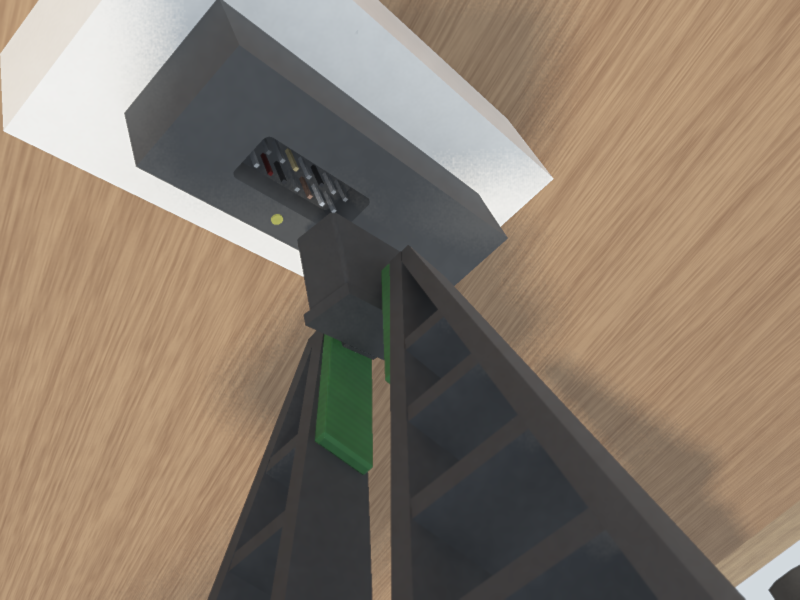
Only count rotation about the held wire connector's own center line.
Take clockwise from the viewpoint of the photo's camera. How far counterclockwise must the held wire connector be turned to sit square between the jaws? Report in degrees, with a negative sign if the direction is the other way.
0.1
